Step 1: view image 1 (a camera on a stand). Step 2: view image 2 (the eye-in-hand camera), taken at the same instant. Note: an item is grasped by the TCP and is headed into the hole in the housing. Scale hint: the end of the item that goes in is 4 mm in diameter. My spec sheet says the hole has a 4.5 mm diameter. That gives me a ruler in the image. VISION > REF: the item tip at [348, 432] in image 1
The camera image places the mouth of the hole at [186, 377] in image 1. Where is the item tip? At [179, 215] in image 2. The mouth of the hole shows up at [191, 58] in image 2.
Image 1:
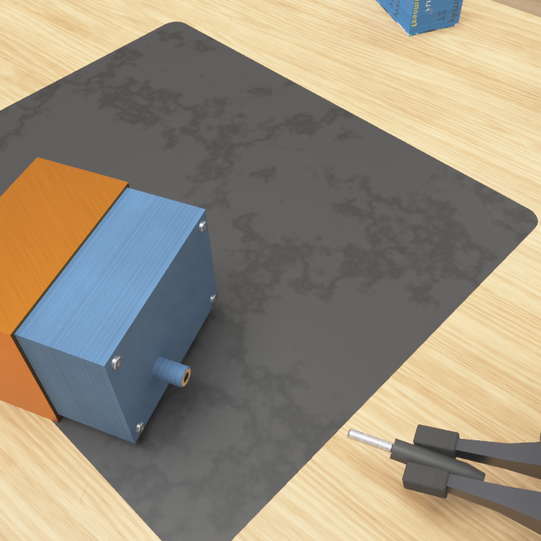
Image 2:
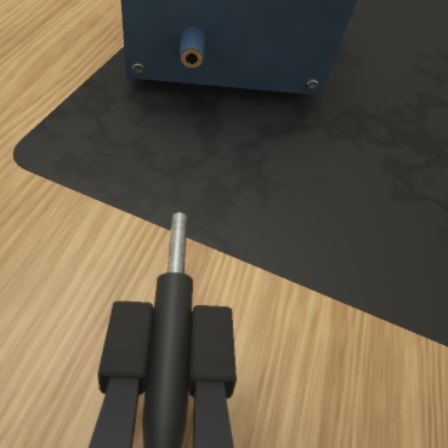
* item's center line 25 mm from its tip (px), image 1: [410, 454]
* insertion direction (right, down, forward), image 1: [-0.93, -0.27, 0.26]
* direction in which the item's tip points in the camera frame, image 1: [-0.93, -0.27, 0.26]
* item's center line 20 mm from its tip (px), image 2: [174, 288]
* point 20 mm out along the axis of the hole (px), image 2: [189, 92]
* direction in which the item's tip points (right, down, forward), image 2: [0.02, -0.77, 0.64]
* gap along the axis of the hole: 71.8 mm
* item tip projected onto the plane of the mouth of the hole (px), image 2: [191, 55]
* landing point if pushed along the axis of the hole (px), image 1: [185, 375]

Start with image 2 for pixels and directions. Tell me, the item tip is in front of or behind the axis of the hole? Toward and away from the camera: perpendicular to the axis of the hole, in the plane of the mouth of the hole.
in front

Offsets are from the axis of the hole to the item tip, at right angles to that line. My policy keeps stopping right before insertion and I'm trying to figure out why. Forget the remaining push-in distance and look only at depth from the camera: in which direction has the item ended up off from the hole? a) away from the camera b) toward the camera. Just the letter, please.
b

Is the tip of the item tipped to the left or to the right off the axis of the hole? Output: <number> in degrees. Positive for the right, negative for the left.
0

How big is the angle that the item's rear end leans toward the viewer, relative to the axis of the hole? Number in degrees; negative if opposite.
0
